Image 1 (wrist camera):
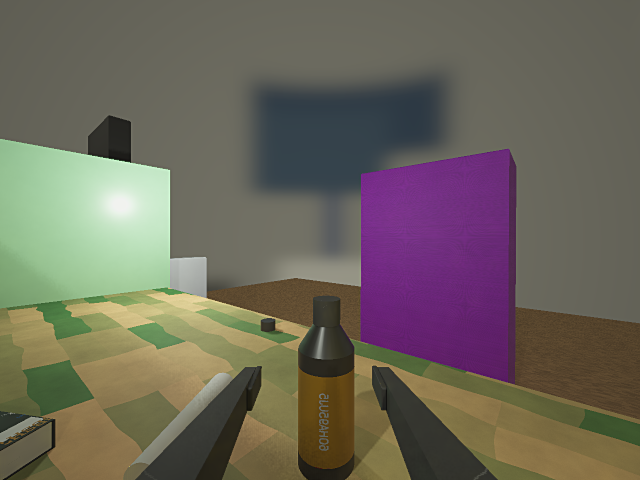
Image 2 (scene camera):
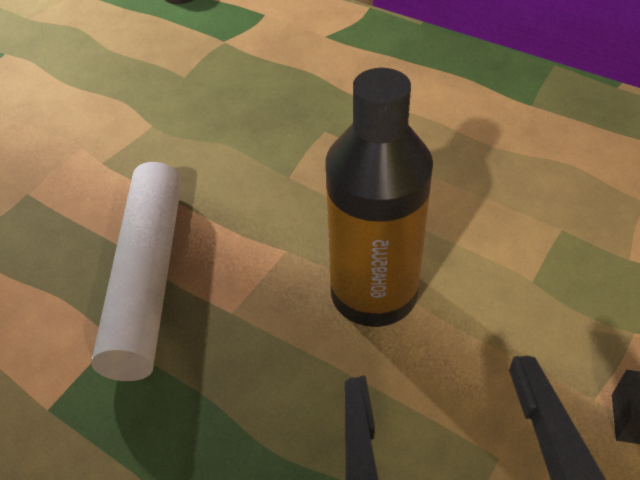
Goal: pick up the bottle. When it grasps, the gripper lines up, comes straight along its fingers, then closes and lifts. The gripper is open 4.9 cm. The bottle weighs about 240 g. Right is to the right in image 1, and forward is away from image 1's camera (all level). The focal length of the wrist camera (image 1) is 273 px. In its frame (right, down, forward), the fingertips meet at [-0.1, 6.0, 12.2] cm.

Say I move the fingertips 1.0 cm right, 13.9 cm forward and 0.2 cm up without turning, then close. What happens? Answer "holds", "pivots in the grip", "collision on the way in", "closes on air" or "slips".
closes on air

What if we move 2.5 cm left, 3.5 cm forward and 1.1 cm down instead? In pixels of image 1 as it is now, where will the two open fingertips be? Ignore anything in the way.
[231, 362] and [317, 362]

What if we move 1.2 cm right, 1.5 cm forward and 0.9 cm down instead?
[292, 378] and [389, 378]
